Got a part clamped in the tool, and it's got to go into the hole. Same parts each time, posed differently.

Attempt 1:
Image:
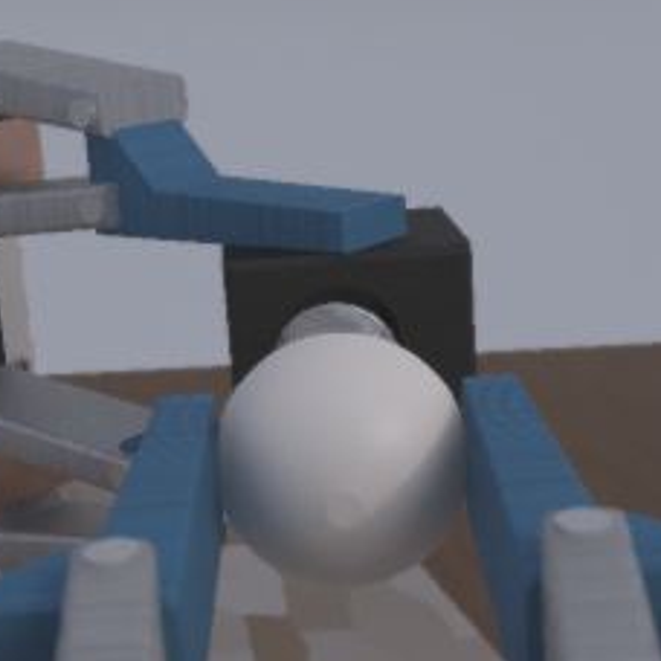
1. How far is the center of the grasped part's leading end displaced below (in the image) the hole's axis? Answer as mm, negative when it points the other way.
-3.0
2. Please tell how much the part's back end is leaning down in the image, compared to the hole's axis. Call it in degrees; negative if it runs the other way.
3
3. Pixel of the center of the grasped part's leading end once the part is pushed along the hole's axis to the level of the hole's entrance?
(326, 327)

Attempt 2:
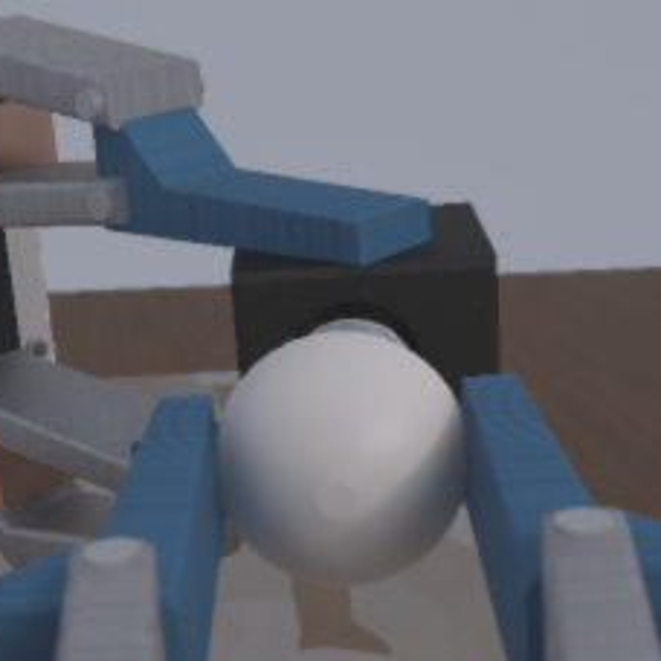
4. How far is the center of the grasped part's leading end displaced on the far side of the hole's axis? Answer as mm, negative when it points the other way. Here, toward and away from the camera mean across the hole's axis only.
-0.3
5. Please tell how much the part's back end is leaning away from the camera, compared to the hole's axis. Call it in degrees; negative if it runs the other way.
-4
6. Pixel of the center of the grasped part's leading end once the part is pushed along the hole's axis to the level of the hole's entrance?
(351, 363)

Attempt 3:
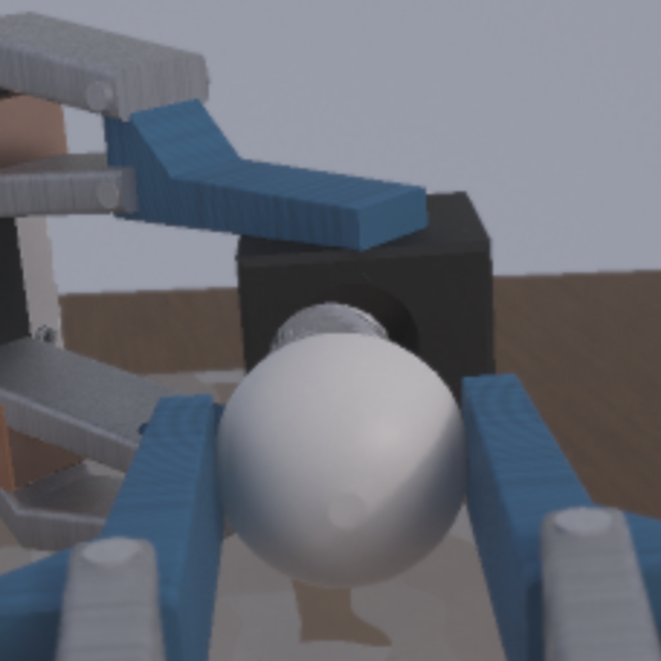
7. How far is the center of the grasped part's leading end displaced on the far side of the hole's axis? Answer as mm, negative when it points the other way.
-2.9
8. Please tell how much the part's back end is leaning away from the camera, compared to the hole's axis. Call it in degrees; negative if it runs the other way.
0
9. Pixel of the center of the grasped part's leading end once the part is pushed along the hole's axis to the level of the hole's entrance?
(328, 328)

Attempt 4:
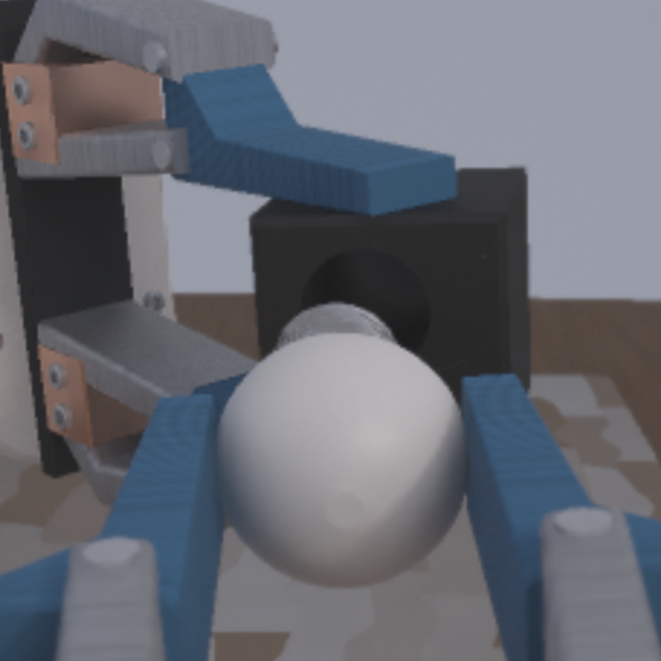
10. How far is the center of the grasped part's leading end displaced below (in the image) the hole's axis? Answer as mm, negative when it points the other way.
3.0
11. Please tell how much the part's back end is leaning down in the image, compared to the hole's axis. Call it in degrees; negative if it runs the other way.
0
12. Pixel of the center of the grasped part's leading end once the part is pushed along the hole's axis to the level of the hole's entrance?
(354, 333)

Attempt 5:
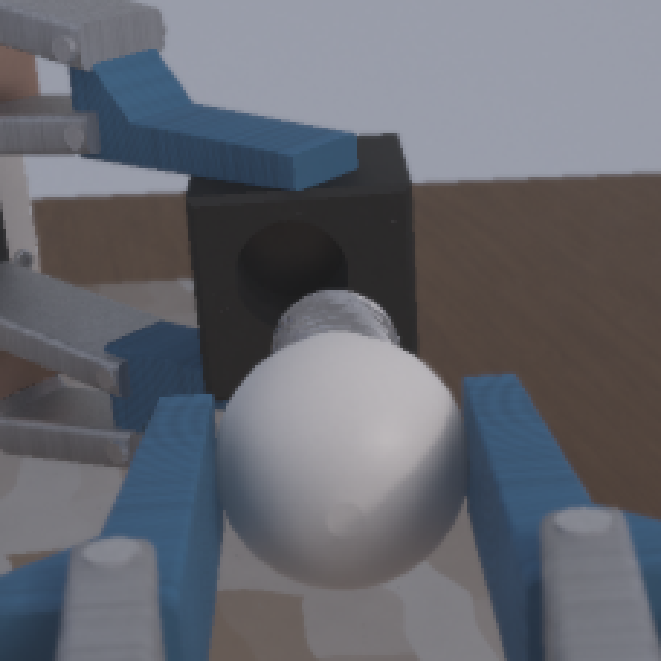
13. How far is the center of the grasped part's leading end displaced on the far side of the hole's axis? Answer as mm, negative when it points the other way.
-5.0
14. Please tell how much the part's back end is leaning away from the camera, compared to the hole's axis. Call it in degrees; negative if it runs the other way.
0
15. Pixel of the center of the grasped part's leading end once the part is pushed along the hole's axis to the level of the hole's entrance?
(327, 244)

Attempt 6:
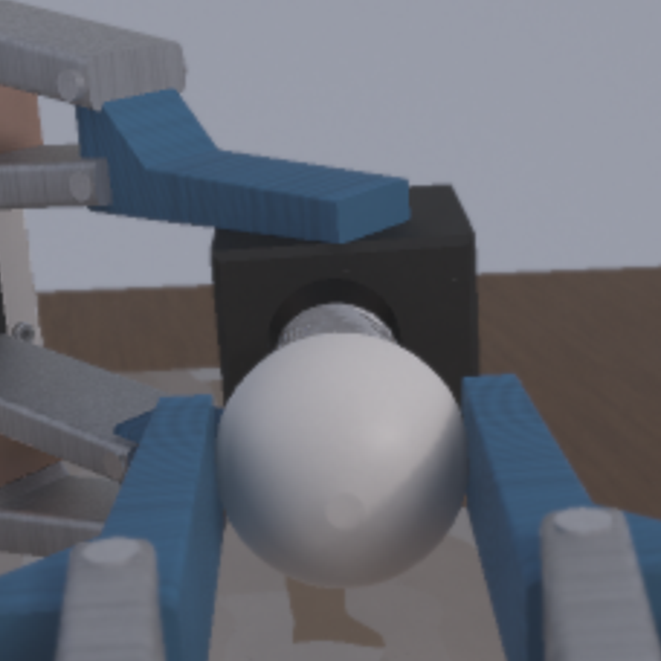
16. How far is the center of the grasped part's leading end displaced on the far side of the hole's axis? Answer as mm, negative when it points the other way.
0.0
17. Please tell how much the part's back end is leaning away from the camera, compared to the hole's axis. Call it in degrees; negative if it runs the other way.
0
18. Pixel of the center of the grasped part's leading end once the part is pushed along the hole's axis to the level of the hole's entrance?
(334, 343)

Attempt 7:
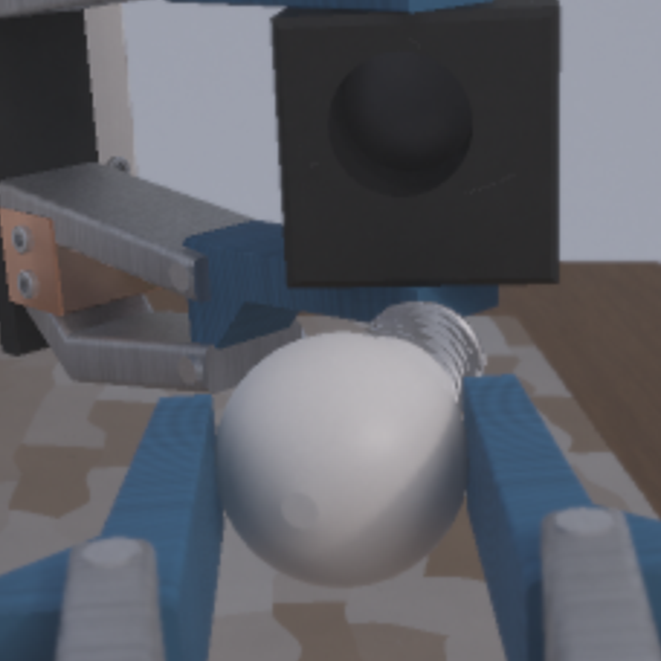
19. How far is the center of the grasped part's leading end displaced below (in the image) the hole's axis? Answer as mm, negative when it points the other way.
29.8
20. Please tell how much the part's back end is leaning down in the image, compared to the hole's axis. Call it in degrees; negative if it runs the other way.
1
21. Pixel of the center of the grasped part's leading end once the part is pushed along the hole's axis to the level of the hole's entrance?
(425, 351)

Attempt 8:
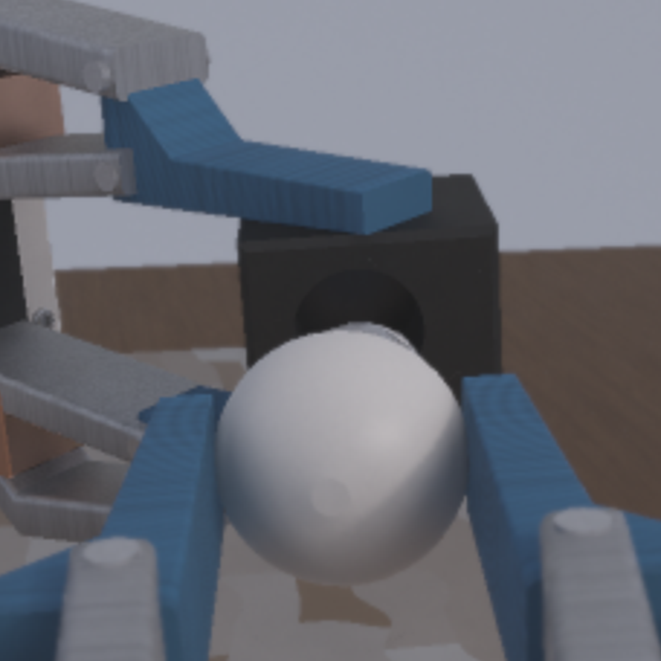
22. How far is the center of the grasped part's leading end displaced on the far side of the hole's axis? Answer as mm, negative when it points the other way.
3.1
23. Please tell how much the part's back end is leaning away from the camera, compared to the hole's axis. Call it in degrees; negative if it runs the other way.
-6
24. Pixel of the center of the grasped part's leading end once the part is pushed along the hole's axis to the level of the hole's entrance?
(359, 353)
